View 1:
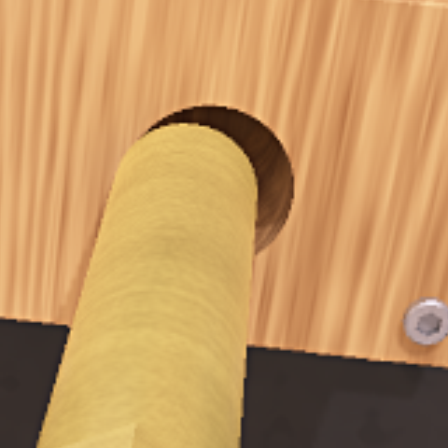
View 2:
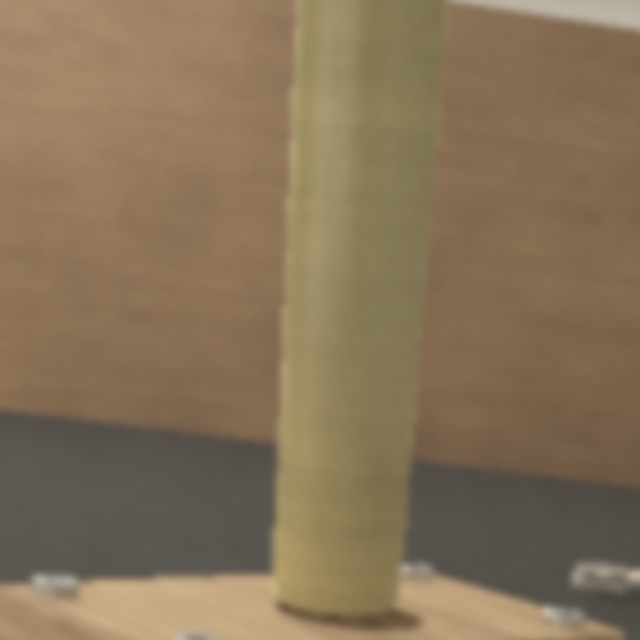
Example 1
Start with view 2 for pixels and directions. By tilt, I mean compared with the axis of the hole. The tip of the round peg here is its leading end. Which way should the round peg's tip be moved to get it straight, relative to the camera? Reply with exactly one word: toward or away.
toward

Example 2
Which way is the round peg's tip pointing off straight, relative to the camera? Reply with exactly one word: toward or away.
away

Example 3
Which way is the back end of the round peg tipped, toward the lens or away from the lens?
Toward the lens

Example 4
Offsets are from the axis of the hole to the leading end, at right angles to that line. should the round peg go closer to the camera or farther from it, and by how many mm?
farther from the camera, 1.5 mm

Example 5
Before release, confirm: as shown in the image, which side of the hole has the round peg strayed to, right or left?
Left

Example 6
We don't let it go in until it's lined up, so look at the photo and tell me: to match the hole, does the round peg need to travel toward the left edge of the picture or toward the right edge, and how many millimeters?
Toward the right edge, 1.8 mm

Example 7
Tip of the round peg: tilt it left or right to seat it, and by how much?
Left by 2°
